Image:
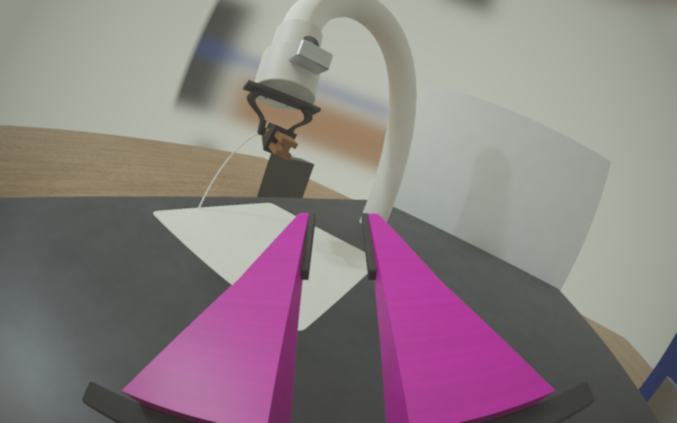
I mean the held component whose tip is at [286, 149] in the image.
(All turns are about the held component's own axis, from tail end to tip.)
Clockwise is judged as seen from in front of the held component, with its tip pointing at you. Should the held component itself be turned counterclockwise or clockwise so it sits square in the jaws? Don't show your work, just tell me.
counterclockwise
